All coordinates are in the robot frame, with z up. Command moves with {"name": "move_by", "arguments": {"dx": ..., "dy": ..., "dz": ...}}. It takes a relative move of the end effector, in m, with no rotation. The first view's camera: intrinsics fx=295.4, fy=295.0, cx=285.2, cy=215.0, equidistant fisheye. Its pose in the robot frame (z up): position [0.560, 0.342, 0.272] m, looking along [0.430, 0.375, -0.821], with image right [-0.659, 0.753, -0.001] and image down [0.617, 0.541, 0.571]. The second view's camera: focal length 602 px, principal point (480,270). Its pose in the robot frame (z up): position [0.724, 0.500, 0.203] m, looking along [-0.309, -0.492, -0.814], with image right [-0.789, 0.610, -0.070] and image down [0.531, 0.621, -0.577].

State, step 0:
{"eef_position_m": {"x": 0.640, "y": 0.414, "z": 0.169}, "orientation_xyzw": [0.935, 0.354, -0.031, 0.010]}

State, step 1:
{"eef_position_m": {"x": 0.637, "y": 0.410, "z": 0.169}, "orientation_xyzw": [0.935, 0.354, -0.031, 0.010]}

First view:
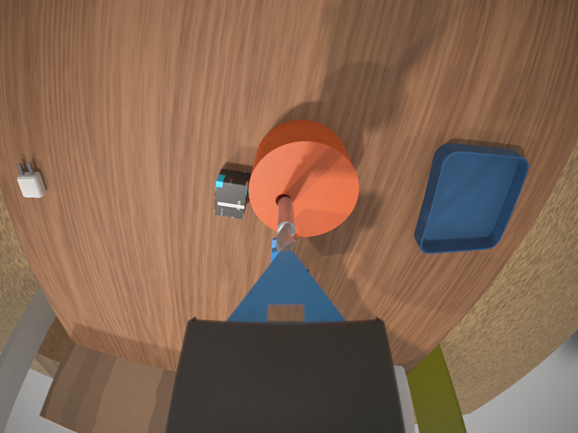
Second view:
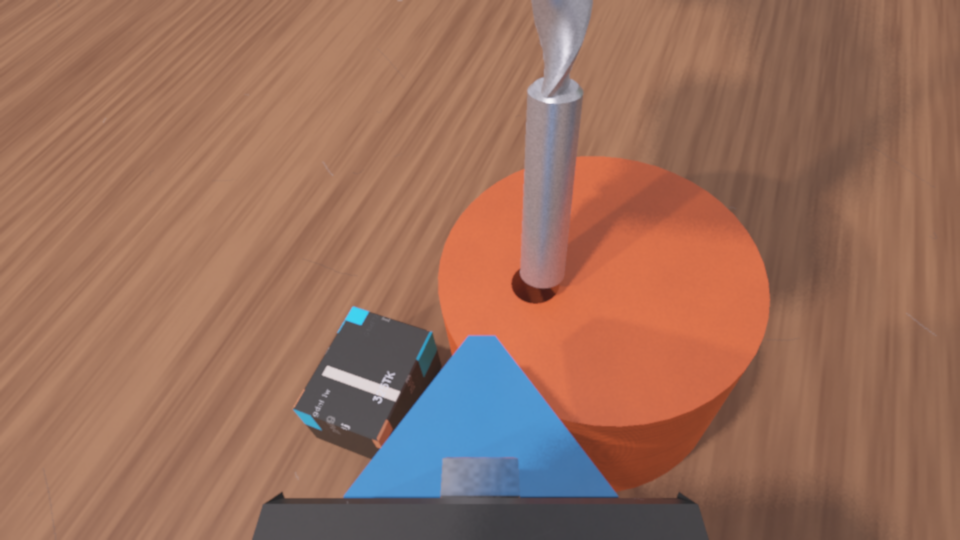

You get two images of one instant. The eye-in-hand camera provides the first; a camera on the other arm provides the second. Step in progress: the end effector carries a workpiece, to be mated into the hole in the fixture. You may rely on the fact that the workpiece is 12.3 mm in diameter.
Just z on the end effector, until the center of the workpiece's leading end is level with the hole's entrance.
{"name": "move_by", "arguments": {"dx": 0.000, "dy": 0.000, "dz": -0.004}}
